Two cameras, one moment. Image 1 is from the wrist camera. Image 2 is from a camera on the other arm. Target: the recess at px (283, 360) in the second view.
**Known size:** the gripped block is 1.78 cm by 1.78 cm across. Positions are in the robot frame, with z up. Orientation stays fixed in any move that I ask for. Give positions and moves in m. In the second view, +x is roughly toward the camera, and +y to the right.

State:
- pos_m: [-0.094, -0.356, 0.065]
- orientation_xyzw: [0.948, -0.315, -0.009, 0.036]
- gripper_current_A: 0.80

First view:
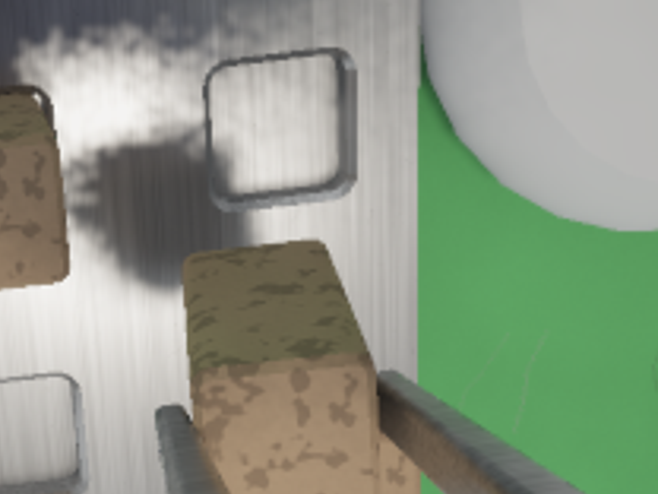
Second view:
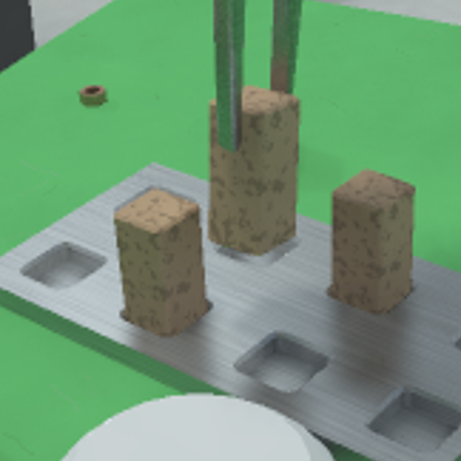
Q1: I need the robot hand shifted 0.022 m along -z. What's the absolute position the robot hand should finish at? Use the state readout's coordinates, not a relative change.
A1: [-0.094, -0.356, 0.043]
